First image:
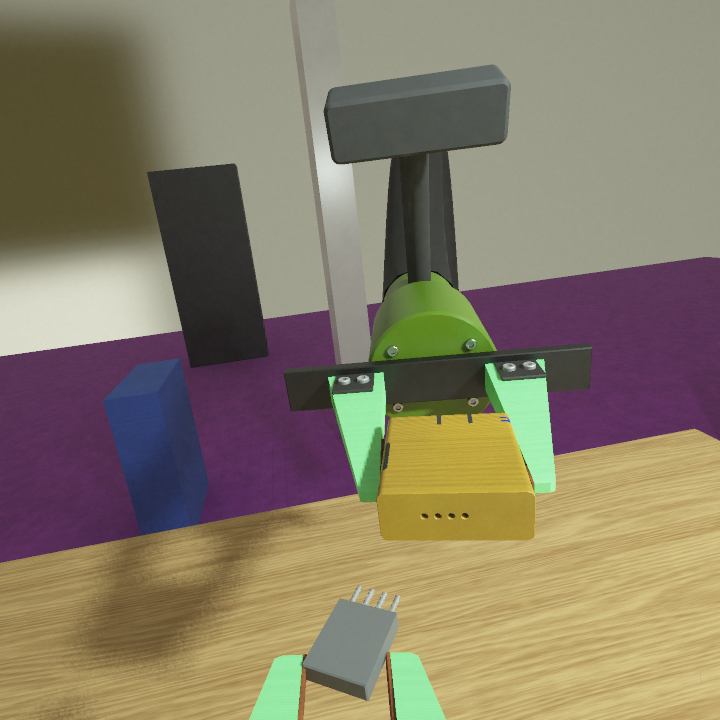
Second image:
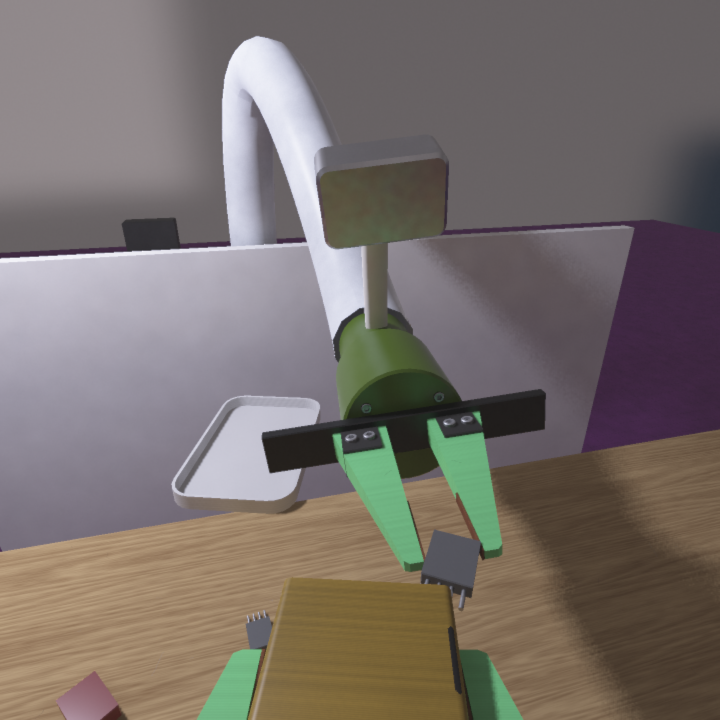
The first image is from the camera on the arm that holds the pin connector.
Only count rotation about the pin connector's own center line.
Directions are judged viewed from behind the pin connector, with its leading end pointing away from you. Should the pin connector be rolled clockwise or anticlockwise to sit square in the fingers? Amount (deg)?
8° clockwise
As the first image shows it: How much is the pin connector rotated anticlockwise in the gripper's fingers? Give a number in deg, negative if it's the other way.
8
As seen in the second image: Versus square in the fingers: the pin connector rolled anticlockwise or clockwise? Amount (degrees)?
8° clockwise
